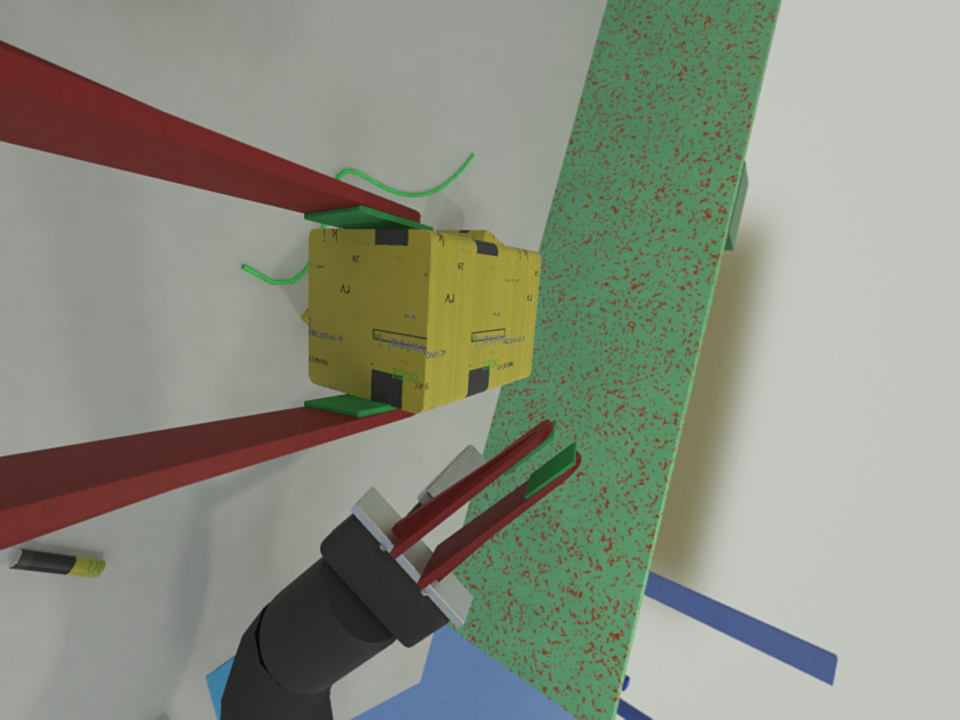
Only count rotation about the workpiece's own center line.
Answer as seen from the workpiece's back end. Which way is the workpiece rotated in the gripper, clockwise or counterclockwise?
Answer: Clockwise
